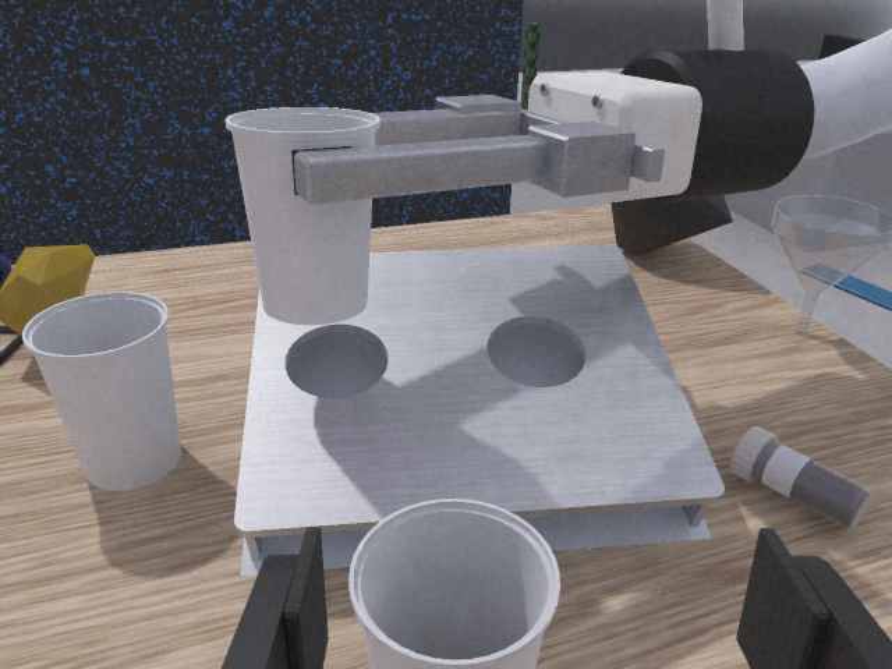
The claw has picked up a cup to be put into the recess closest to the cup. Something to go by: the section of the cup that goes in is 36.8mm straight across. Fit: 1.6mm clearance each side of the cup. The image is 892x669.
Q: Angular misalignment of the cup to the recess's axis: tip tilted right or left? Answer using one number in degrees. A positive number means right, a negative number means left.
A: -2
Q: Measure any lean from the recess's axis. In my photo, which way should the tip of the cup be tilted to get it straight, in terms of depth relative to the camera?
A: Away from the camera
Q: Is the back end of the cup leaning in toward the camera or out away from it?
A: away
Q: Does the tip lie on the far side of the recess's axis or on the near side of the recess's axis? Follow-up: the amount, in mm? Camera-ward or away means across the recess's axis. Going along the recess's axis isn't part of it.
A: 0 mm
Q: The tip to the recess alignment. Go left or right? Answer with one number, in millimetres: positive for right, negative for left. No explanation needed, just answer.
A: 6
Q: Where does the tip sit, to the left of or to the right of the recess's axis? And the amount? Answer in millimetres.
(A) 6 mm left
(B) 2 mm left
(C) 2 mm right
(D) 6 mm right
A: A
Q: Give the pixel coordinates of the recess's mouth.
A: (337, 359)
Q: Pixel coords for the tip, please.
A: (315, 303)
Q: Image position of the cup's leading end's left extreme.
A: (263, 306)
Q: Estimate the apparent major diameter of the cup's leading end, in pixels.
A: 104 px
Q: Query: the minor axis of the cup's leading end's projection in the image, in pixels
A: 40 px
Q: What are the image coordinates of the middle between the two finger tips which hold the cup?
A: (273, 157)
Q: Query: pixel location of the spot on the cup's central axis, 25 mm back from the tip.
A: (311, 236)
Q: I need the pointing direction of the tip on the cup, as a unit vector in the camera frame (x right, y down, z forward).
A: [-0.03, 0.90, 0.44]
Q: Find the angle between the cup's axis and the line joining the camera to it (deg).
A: 67 degrees
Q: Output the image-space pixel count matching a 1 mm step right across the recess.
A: 2.6
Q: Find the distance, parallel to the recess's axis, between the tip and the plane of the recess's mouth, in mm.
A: 30 mm
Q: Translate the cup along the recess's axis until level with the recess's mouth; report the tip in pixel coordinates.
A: (322, 361)
